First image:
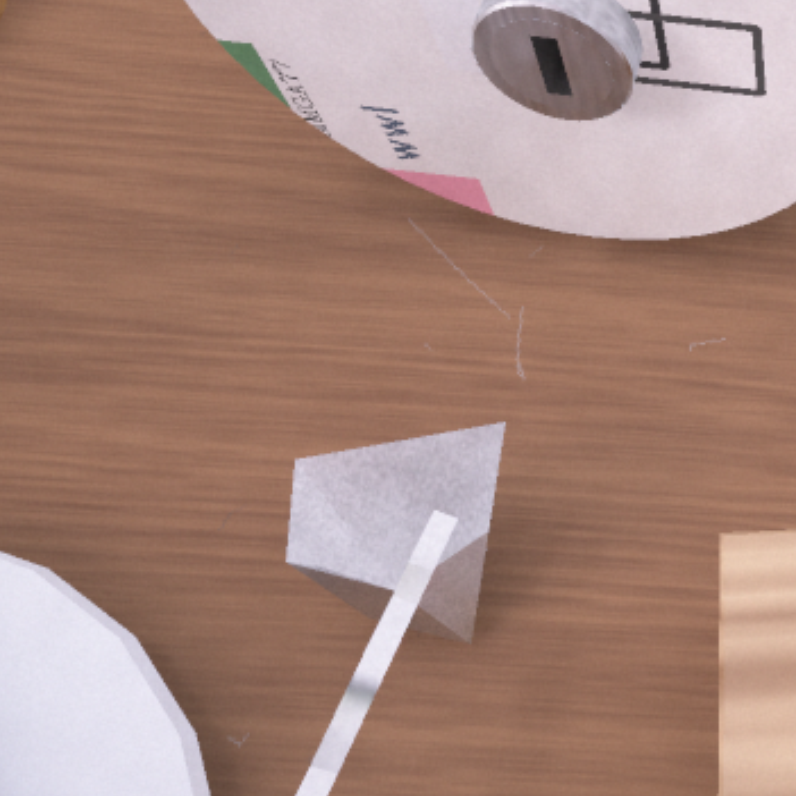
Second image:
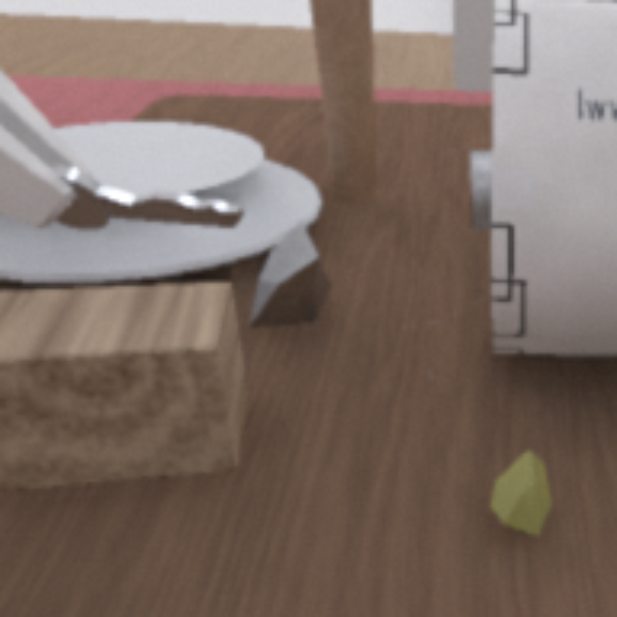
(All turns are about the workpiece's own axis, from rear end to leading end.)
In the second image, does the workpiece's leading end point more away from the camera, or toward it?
Toward
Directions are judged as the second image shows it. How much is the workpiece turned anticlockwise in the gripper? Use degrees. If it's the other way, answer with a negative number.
24.3
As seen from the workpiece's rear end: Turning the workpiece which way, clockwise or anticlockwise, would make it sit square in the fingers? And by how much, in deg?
Anticlockwise, 24.3°
